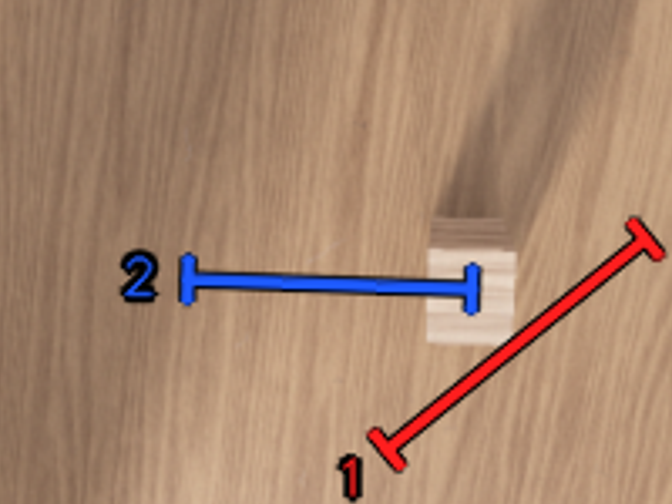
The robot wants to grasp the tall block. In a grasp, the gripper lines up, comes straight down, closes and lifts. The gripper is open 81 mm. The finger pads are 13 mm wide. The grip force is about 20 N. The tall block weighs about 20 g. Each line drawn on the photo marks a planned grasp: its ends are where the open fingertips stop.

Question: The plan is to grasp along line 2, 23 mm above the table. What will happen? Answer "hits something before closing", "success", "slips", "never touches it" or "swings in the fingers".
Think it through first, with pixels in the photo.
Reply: Open fingertips: (187, 279) and (472, 289)
Way in: a finger hits the tall block at (482, 297).
Answer: hits something before closing
